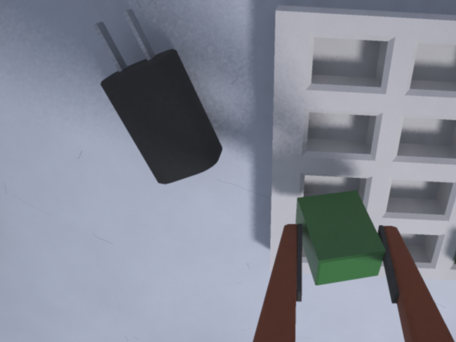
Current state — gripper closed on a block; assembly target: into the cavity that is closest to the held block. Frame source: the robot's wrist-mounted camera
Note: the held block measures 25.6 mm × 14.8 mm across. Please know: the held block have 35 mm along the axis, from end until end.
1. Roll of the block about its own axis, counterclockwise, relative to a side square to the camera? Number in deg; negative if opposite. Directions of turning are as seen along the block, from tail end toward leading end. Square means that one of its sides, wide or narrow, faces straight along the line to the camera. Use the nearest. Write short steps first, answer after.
Across its leading end, its midline runs from (297, 209) to (352, 202)
Square to the camera, that would run from (298, 216) to (351, 195)
So it's rolled about 21° clockwise
So: -21
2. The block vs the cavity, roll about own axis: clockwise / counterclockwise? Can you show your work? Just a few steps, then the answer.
Across its leading end, its midline runs from (297, 209) to (352, 202)
Matched to the cavity, that would run from (297, 208) to (352, 202)
So it's rolled about 2° counterclockwise
So: Counterclockwise
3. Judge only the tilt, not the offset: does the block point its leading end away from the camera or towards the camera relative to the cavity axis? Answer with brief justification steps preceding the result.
Leading end at (325, 205)
30 mm back along its center line: (346, 259)
If it were straight, that would be at (329, 246)
The difference has a component of 18.1 px away from the camera
At about 2.17 px/mm, that's 18.1 / 2.17 = 8.3 mm
Its tail end leans asin(8.3 / 30) = 16° that way, so its leading end points towards the camera
So: Towards
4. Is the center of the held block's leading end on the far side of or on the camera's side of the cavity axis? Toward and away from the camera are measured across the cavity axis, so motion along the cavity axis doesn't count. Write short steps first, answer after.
Leading end at (325, 205), cavity at (334, 195)
Gap along the axis ≈ 12.4 mm
Pushed straight in, it lands at (323, 192)
Its miss has a component of 4.8 px towards the camera
Scale that way ≈ 1.97 px/mm
Offset = 4.8 / 1.97 = 2.4 mm
So: Camera's side
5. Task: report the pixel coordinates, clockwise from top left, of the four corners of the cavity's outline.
(304, 177), (367, 180), (362, 213), (302, 210)
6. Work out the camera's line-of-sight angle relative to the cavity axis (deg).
29
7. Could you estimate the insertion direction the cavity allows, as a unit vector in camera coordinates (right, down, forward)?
[0.01, -0.55, 0.83]
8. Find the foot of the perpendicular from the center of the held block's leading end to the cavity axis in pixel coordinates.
(336, 209)
